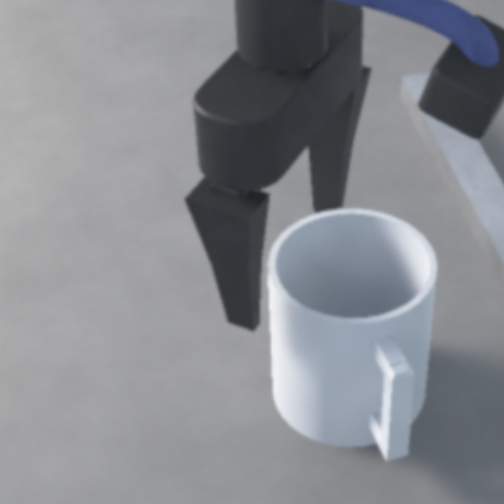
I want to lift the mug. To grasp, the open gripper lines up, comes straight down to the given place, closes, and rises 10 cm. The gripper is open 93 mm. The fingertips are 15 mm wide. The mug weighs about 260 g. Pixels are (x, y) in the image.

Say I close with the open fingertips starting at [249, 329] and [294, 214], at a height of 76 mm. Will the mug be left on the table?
Yes.
